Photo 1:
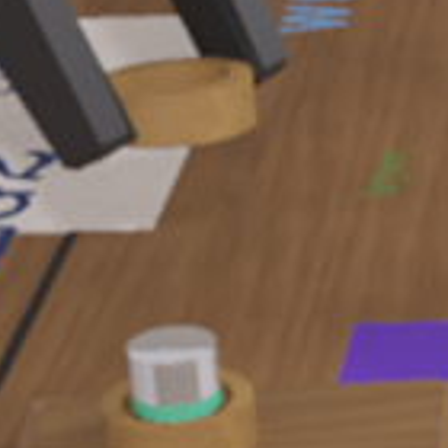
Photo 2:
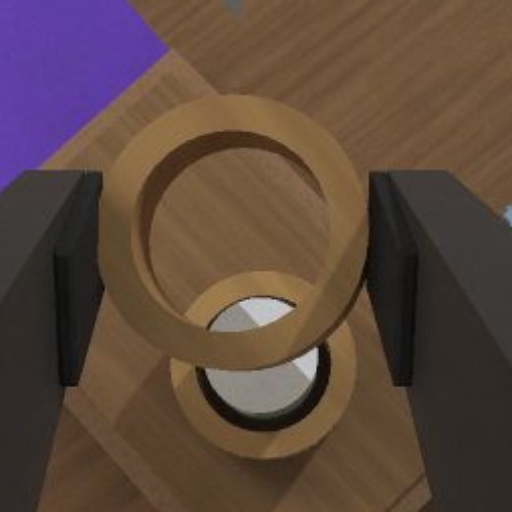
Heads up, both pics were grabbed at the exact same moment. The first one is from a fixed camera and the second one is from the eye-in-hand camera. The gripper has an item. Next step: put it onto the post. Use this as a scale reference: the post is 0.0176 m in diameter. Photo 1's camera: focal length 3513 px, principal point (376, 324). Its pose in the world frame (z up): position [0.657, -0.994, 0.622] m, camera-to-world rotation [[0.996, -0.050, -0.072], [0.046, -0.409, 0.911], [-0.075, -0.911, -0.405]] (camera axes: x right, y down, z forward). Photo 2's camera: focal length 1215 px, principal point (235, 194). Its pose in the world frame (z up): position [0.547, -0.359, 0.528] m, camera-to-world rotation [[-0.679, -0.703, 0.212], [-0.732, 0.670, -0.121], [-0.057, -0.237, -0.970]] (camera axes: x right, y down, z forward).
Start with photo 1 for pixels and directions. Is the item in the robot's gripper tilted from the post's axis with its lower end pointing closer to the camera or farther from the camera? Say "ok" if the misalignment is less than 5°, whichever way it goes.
Closer
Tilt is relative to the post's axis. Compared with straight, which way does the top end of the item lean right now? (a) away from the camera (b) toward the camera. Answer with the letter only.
a
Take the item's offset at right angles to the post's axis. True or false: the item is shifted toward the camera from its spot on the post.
True
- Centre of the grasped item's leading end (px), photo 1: (176, 128)
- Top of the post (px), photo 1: (171, 344)
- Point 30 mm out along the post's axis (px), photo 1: (156, 203)
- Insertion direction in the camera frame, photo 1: [0.07, 0.91, 0.41]
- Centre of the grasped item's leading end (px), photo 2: (241, 240)
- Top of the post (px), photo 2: (260, 354)
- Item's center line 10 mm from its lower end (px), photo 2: (229, 230)
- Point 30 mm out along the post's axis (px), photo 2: (251, 329)
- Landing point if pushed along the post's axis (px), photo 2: (257, 301)
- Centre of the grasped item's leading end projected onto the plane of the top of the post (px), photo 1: (200, 354)
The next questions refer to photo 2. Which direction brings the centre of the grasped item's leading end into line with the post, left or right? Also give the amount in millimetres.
Right, 0.4 mm
